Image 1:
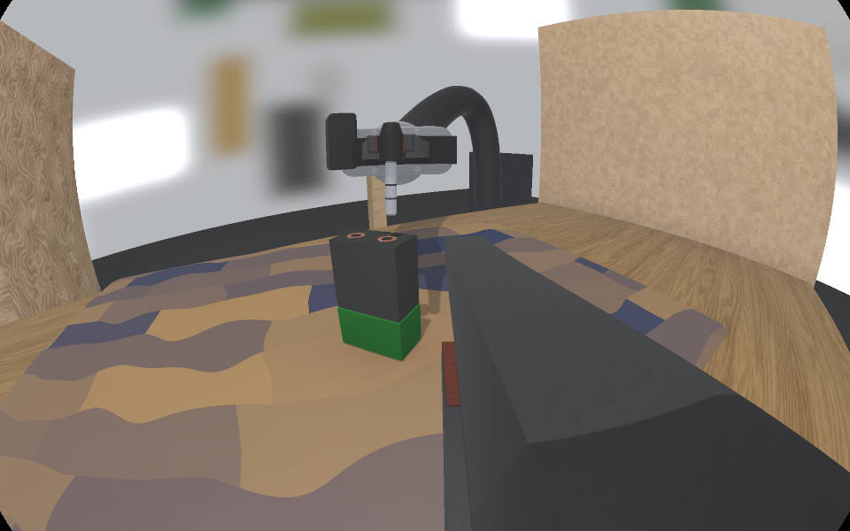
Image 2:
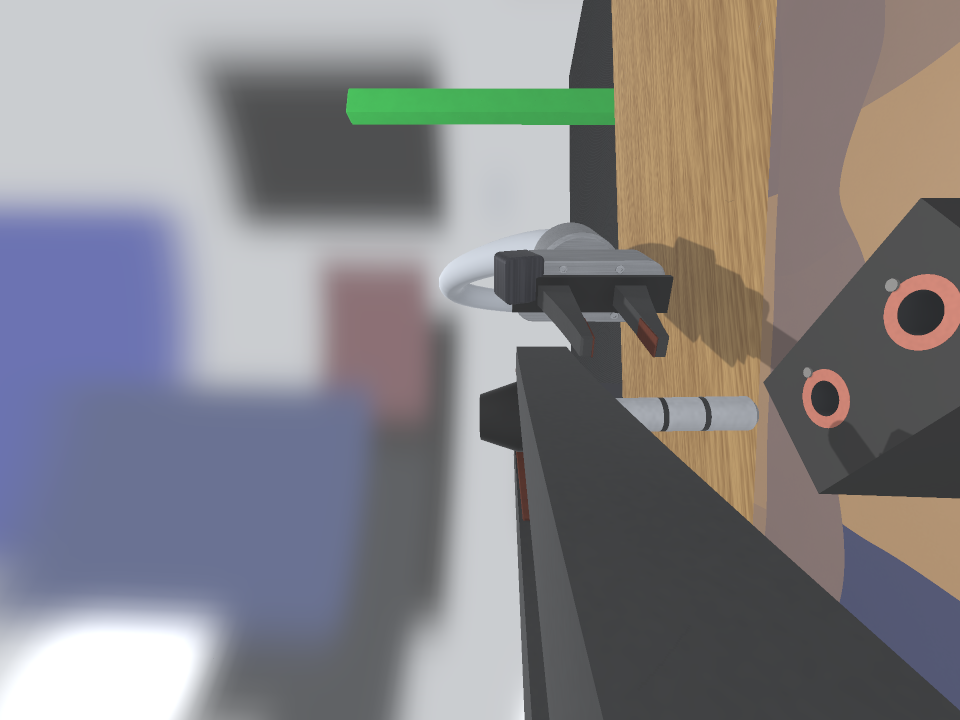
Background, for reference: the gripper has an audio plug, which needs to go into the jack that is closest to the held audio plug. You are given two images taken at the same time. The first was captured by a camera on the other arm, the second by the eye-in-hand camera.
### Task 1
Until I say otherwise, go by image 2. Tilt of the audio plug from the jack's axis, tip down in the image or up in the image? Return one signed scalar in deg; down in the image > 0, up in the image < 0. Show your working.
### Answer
Tip at [751, 413]
50 mm back along its center line: [485, 416]
If it were straight, that would be at [485, 405]
The difference has a component of 10.7 px down in the image
At about 5.26 px/mm, that's 10.7 / 5.26 = 2.0 mm
Its tail end leans asin(2.0 / 50) = 2° that way, so its tip points up in the image
=> -2
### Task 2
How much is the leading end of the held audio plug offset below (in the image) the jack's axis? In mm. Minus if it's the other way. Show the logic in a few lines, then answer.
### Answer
Tip at [751, 413], jack at [824, 398]
Gap along the axis ≈ 13.4 mm
Pushed straight in, it lands at [824, 414]
Its miss has a component of 16.6 px down in the image
Scale that way ≈ 5.41 px/mm
Offset = 16.6 / 5.41 = 3.1 mm
=> 3.1
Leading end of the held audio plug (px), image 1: [391, 214]
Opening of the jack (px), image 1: [387, 238]
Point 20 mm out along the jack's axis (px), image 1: [385, 203]
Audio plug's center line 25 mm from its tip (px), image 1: [390, 170]
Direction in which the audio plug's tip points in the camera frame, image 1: [-0.02, 0.94, 0.34]
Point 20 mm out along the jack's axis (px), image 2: [715, 395]
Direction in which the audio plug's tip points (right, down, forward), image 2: [1.00, -0.02, -0.03]
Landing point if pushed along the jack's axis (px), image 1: [392, 237]
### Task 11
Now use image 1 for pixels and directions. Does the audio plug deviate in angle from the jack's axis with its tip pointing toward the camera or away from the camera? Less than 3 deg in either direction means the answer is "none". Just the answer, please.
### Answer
none
